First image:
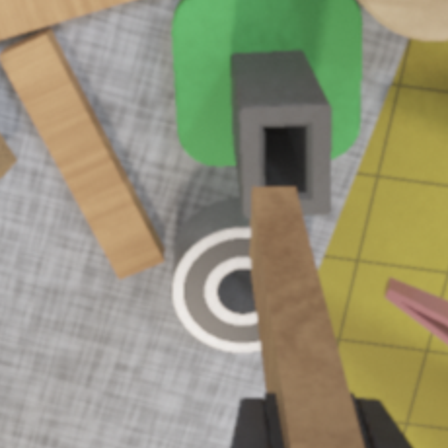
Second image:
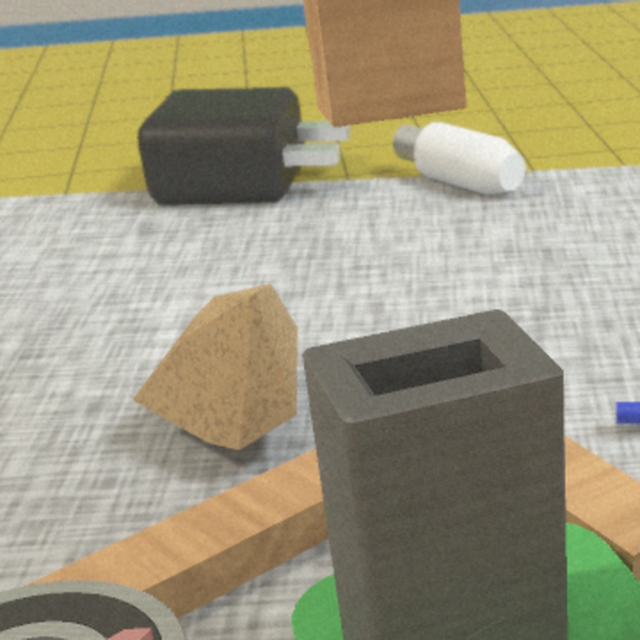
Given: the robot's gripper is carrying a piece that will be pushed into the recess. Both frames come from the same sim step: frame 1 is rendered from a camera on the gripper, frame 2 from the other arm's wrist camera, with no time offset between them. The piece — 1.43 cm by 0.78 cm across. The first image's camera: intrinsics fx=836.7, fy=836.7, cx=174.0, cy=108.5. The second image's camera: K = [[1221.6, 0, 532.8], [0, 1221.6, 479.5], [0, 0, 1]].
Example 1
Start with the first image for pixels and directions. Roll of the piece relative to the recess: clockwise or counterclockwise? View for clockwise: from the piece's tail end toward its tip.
clockwise
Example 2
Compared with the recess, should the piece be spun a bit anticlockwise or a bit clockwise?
anticlockwise
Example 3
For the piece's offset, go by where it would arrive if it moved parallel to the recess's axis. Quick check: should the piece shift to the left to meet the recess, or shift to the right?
It should shift to the right.
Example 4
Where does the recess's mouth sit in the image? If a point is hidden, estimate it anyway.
[286, 162]
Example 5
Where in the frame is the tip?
[272, 222]
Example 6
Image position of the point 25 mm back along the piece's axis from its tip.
[285, 297]
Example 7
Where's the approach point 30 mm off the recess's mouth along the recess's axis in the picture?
[304, 226]
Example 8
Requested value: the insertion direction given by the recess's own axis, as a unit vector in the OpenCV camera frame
[0.02, -0.32, 0.95]
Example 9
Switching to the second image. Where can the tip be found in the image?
[391, 108]
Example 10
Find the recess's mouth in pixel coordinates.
[430, 359]
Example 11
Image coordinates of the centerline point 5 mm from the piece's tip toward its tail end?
[386, 60]
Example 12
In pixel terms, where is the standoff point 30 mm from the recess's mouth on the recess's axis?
[408, 94]
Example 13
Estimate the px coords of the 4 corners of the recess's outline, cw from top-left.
[353, 356], [479, 330], [508, 361], [376, 390]
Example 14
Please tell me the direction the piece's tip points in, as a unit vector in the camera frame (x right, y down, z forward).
[0.04, 0.84, 0.54]
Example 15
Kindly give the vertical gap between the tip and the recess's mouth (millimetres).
27.3
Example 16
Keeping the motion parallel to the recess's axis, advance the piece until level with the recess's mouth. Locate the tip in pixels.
[412, 340]
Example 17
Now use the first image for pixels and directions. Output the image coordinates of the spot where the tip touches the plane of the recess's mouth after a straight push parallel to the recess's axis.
[260, 164]
